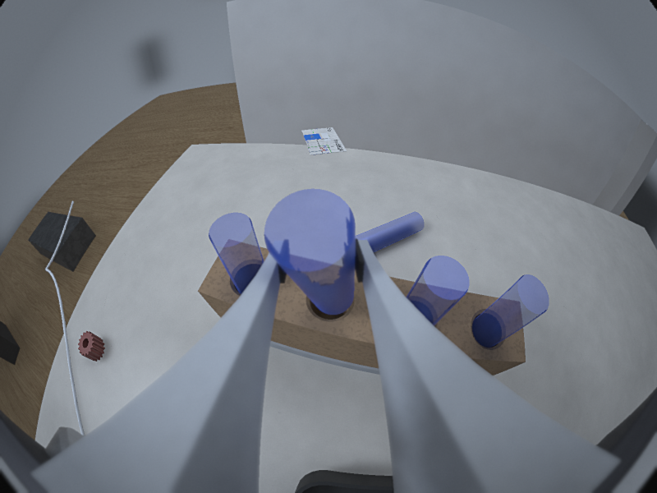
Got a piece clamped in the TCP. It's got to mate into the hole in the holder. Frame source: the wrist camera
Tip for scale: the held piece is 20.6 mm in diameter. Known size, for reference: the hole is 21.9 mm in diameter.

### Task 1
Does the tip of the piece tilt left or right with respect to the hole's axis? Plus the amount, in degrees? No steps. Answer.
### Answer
5 degrees right
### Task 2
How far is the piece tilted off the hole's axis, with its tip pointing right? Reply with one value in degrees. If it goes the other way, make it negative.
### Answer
5
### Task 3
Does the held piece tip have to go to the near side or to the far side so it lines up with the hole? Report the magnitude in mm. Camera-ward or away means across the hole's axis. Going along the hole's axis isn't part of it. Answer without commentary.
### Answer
1 mm to the far side
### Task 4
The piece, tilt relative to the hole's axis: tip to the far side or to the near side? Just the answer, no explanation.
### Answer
Far side
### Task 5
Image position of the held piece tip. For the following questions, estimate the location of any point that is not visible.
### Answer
[333, 294]
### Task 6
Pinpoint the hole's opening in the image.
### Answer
[330, 299]
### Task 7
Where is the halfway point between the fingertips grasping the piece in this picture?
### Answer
[320, 248]
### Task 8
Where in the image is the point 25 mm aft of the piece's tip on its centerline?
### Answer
[329, 282]
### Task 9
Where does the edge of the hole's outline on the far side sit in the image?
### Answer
[331, 281]
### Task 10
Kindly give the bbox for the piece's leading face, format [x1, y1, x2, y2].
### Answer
[315, 277, 351, 312]
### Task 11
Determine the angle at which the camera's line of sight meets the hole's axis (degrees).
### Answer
26
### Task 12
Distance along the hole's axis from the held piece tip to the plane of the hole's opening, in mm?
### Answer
7 mm
